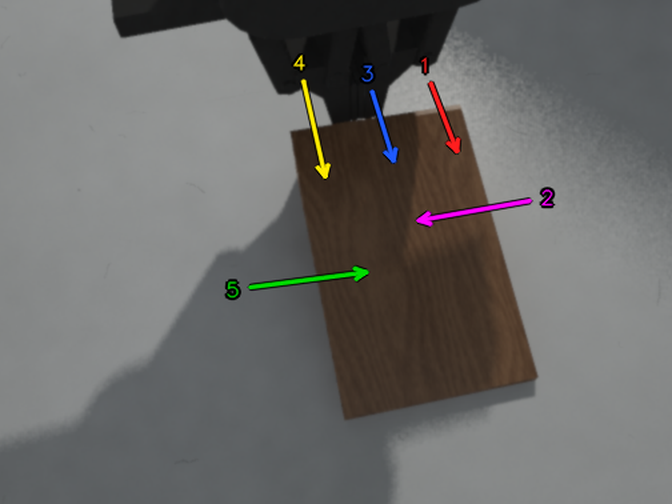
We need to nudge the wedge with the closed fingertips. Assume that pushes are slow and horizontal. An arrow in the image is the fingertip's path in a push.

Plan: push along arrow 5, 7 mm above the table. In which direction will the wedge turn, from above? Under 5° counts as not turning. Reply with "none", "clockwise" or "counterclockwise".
counterclockwise
